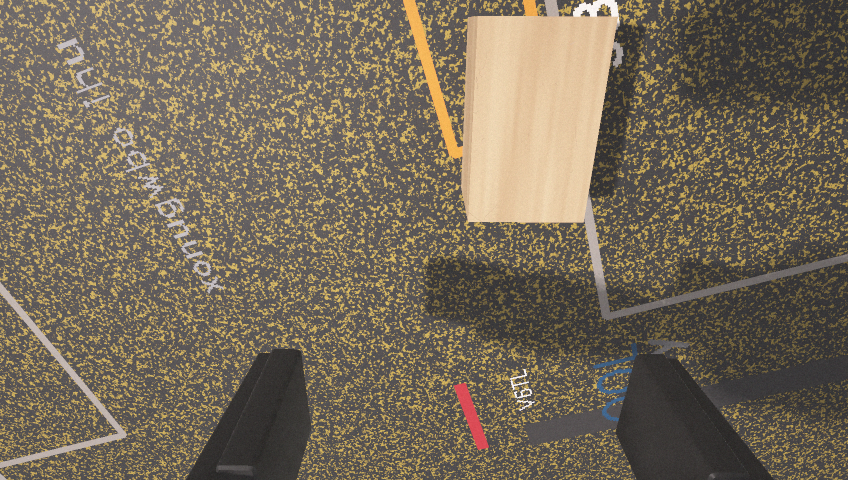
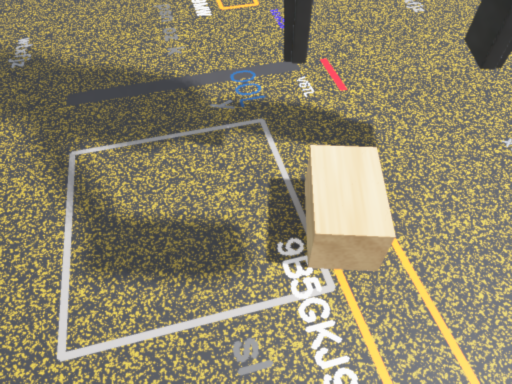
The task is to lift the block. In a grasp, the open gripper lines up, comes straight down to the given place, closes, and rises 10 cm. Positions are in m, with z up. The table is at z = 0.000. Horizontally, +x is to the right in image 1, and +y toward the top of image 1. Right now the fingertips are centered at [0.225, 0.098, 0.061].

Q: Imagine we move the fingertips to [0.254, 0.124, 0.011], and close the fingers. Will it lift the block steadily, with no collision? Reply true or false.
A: true

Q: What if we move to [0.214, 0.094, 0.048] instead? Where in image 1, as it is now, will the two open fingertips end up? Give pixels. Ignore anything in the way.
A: [279, 364] and [561, 368]

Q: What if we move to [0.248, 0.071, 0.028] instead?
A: [410, 379] and [640, 383]

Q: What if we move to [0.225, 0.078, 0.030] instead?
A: [337, 368] and [574, 372]
